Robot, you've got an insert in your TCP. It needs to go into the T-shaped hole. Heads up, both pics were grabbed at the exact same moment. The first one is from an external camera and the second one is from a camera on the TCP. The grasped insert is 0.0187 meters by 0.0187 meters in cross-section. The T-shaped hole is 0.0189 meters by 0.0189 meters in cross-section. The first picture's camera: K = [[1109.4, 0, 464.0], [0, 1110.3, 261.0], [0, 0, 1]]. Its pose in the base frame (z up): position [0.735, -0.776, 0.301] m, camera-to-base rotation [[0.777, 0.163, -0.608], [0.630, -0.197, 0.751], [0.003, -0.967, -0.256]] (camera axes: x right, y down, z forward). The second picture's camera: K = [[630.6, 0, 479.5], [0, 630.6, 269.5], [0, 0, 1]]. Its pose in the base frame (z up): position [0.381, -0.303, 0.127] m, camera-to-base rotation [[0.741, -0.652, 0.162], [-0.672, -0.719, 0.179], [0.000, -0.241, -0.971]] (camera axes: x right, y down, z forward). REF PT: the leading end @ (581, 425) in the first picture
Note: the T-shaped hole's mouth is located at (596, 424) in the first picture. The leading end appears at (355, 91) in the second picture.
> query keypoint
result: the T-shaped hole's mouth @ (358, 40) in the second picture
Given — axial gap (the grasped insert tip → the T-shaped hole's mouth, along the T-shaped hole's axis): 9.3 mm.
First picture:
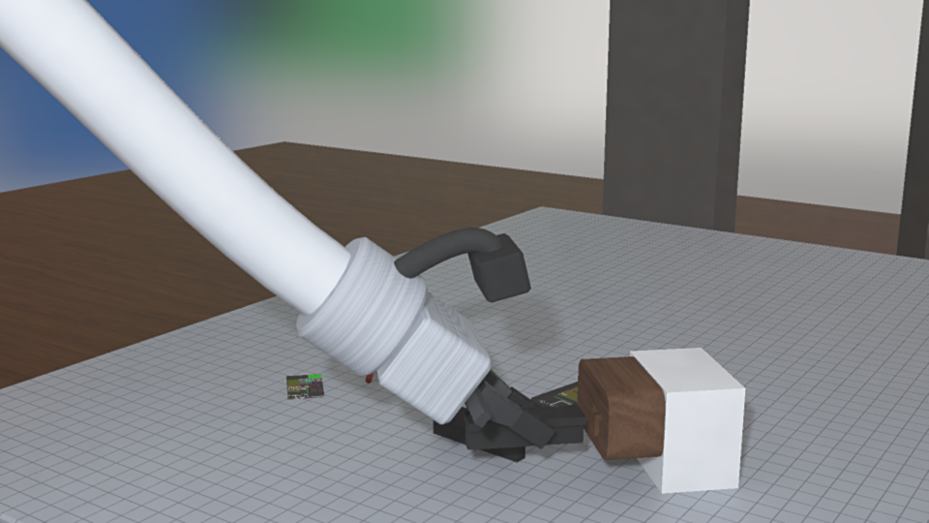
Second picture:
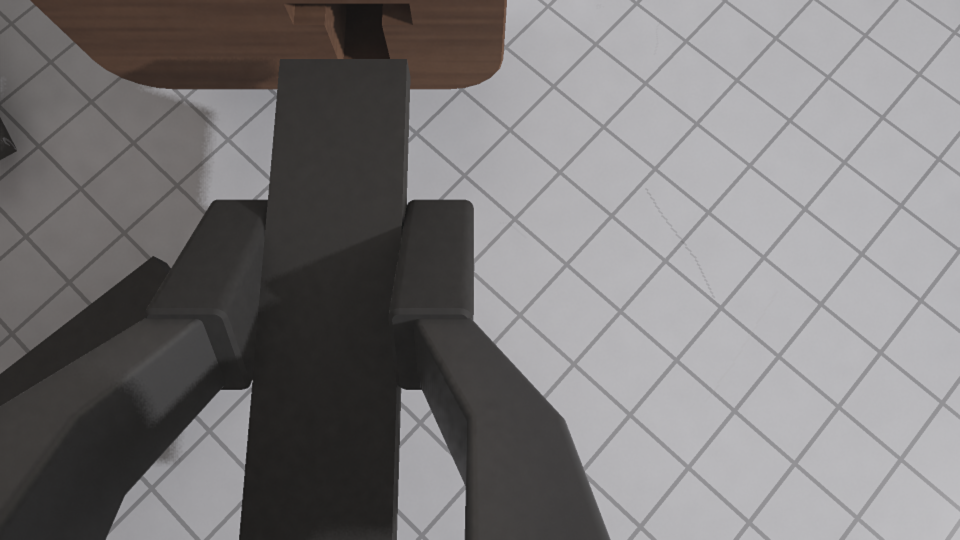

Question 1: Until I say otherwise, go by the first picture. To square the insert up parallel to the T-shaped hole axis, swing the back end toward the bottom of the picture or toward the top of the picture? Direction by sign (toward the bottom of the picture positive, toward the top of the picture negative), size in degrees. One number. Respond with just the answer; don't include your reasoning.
0.0
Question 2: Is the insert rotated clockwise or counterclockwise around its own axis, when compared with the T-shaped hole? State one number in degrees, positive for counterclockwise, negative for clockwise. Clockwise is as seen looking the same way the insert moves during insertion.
0.0
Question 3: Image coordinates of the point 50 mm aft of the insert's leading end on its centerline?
(499, 430)
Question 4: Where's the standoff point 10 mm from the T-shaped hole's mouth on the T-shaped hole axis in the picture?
(580, 425)
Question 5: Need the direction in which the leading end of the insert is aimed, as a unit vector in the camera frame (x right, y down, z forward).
[0.99, -0.04, 0.15]
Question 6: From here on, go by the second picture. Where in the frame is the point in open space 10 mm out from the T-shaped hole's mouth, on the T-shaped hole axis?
(355, 95)
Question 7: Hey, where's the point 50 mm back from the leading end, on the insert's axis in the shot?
(339, 408)
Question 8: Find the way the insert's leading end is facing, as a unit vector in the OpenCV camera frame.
[0.00, -0.97, 0.24]
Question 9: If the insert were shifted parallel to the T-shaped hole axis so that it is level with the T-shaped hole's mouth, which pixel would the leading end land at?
(358, 40)
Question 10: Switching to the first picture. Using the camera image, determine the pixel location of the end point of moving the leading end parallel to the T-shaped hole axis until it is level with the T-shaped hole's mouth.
(596, 424)
